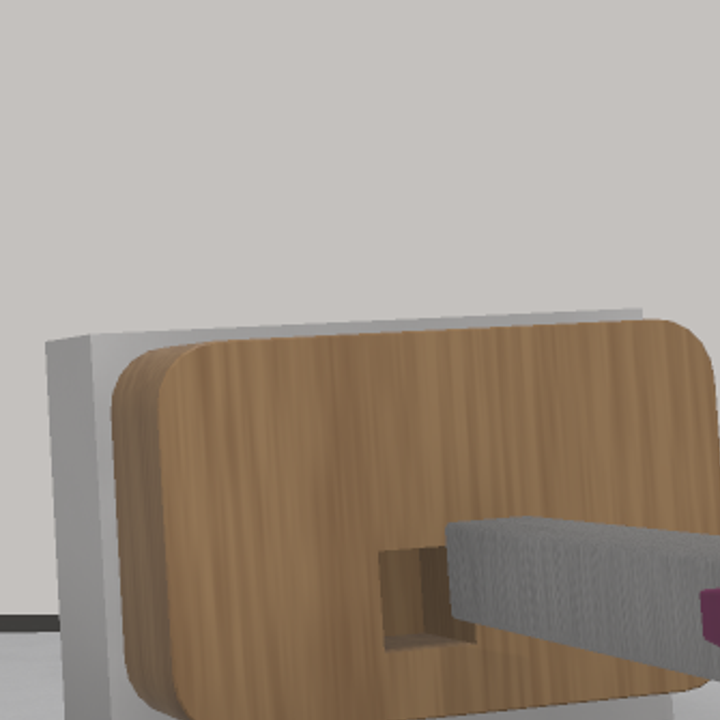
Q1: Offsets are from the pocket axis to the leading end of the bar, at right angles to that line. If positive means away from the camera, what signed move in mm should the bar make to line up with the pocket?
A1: -8.1 mm
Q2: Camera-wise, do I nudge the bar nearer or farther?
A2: nearer
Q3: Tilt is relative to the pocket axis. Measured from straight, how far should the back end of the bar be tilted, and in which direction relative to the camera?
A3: 3°, away from the camera
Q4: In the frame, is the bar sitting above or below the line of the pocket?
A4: Above
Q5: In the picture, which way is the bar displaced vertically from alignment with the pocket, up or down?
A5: Up
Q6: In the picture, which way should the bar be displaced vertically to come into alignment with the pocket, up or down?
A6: Down
